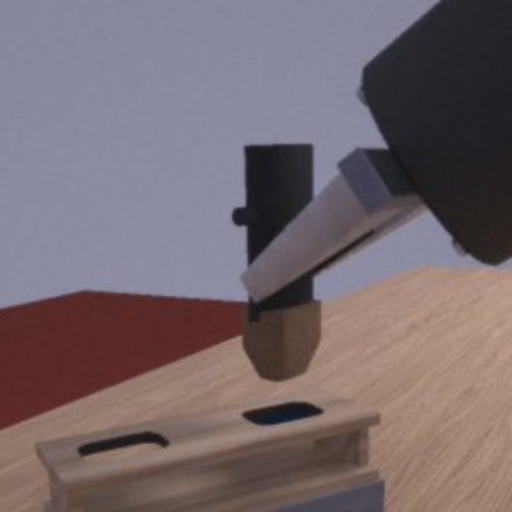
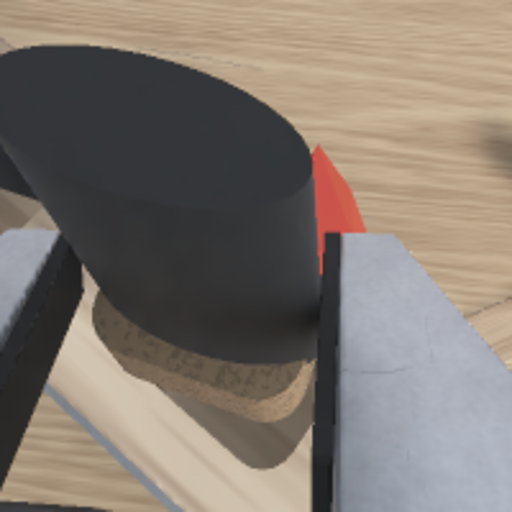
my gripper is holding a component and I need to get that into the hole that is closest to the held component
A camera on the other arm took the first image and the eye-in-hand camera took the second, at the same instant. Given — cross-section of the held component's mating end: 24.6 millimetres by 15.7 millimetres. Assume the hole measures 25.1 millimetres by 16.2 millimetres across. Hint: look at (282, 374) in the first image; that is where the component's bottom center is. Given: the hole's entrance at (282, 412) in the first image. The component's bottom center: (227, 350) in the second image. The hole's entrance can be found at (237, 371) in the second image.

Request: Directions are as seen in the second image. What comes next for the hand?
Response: Roll the component 18.5° clockwise, as seen from its tail end. Then push it straight in.
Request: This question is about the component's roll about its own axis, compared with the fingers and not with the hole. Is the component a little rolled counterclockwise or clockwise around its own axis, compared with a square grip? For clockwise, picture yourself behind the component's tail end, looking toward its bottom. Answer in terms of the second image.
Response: Clockwise
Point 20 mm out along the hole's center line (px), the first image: (281, 351)
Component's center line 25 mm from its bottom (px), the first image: (281, 294)
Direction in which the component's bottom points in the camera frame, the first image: [0.04, 0.95, 0.31]
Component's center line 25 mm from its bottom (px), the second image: (205, 293)
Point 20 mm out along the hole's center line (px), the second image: (222, 333)
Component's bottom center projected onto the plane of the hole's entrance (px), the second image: (236, 373)
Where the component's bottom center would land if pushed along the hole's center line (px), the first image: (283, 413)
